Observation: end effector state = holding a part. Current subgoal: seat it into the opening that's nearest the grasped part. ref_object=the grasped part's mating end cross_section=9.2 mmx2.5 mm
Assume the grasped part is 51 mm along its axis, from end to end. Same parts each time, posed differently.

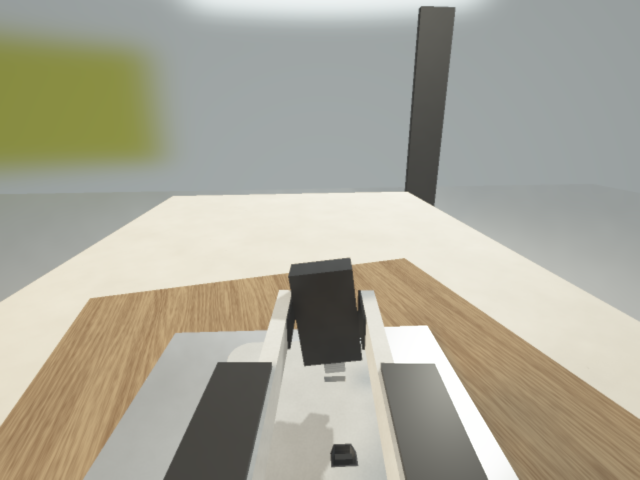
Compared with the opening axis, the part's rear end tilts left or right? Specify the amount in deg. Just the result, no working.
7° left
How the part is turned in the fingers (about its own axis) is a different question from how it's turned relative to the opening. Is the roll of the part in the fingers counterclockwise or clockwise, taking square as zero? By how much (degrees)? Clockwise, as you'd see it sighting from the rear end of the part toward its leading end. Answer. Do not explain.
0°
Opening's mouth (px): (335, 378)
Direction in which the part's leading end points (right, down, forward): [0.13, 0.94, 0.32]
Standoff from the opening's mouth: 12 mm

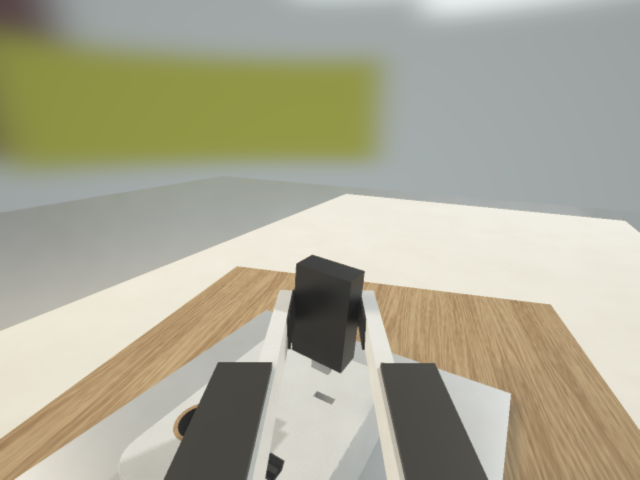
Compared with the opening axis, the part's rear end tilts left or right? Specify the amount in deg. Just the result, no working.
4° right
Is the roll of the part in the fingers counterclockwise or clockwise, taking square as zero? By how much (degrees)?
31° clockwise
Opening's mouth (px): (324, 397)
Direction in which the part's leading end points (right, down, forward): [-0.07, 0.93, 0.35]
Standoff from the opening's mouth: 18 mm

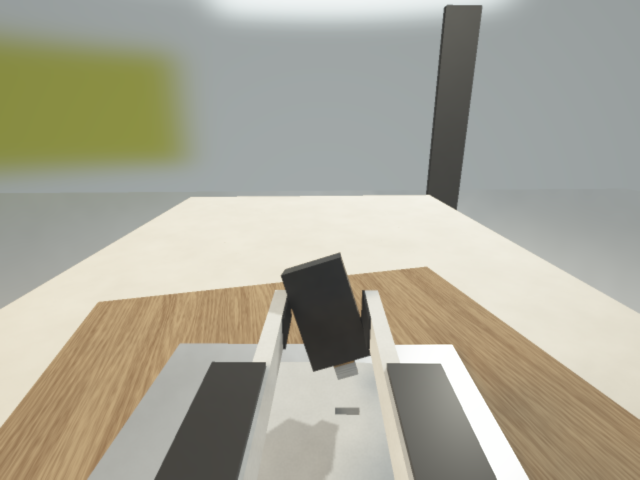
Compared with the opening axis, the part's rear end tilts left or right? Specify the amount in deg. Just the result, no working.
19° left
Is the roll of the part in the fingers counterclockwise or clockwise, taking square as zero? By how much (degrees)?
2° clockwise
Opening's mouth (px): (347, 411)
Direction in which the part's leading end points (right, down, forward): [0.30, 0.95, 0.11]
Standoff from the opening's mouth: 13 mm

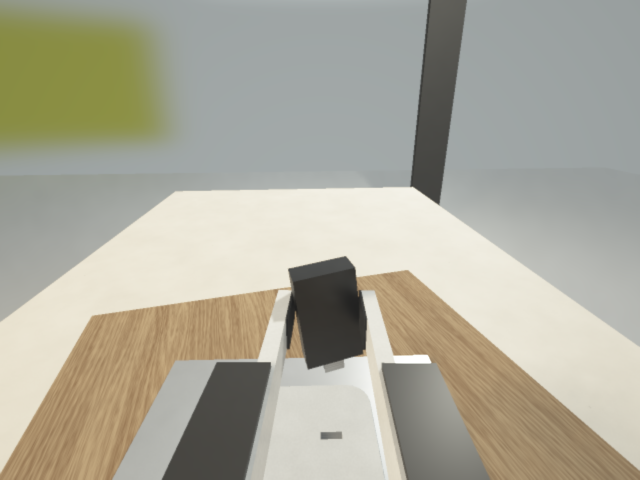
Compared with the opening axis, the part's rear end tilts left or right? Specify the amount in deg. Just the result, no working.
7° left
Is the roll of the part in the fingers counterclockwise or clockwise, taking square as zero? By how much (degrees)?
15° counterclockwise
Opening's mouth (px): (331, 435)
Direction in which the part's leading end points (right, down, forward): [0.12, 0.92, 0.37]
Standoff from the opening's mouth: 37 mm
